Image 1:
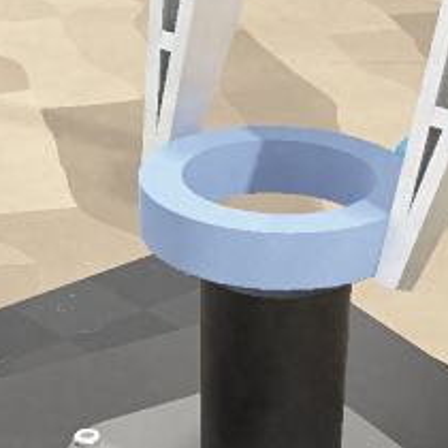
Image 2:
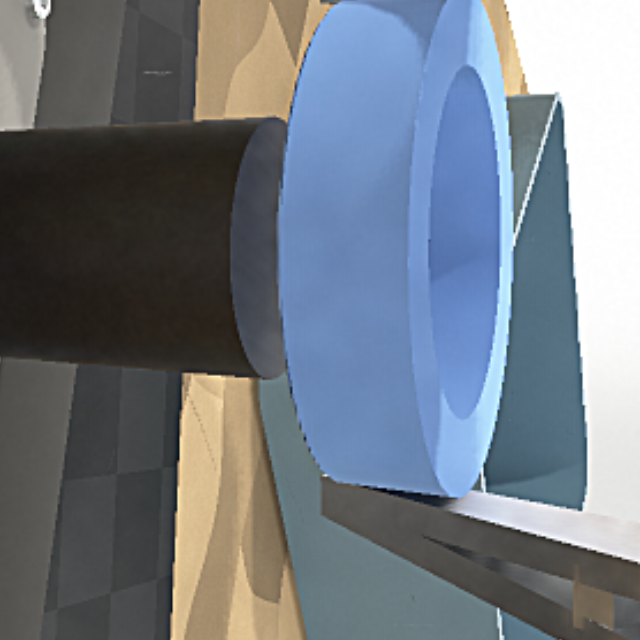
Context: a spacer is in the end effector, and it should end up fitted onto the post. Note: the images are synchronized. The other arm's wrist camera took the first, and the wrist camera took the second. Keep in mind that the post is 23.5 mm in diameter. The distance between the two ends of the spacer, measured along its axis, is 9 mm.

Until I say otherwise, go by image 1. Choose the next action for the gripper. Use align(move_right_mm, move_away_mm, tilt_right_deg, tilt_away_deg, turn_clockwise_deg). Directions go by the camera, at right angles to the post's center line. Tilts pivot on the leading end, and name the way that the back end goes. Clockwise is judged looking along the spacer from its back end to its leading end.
align(0.1, 1.2, 0, 0, 0)
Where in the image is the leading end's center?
(277, 230)
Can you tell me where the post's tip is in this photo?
(277, 264)
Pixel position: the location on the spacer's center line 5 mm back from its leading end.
(278, 199)
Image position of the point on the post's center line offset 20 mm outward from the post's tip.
(281, 138)
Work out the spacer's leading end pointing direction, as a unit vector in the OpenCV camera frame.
[-0.03, 0.82, 0.58]
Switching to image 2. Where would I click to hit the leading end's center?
(352, 241)
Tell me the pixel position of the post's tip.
(275, 248)
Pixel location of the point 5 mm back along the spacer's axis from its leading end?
(417, 242)
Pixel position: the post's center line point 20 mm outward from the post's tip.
(541, 252)
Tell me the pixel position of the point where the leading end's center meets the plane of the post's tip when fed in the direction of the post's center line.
(279, 240)
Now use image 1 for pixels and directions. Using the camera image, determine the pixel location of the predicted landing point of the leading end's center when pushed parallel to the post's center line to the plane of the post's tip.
(276, 267)
